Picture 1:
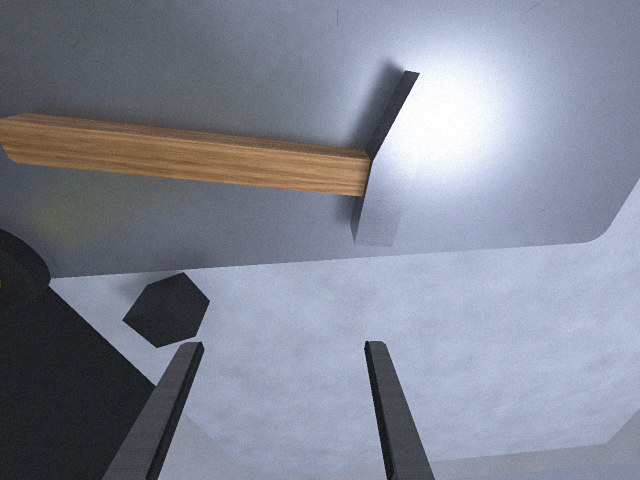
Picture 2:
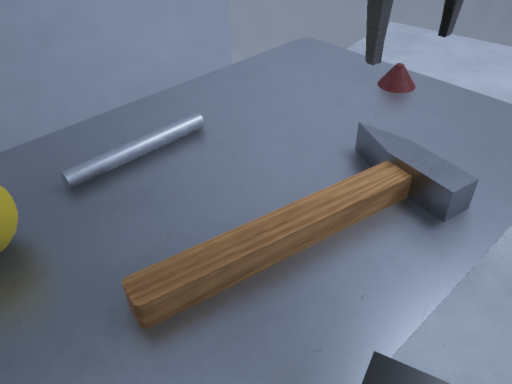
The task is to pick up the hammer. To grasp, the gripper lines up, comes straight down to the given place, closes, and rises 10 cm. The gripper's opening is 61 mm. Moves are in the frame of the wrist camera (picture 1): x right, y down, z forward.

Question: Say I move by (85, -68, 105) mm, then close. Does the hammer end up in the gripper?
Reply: No

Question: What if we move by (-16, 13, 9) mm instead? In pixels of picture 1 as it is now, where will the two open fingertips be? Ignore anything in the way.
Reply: (174, 368) and (322, 367)

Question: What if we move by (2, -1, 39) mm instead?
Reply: (240, 314) and (357, 314)

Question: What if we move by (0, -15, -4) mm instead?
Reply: (199, 307) and (366, 306)

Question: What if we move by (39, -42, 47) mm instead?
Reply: (311, 235) and (421, 236)

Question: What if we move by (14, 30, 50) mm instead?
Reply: (267, 364) and (375, 363)

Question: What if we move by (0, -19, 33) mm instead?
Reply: (232, 280) and (353, 281)

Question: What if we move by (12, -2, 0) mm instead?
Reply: (234, 338) and (394, 338)

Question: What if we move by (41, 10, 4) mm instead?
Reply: (313, 367) and (466, 366)
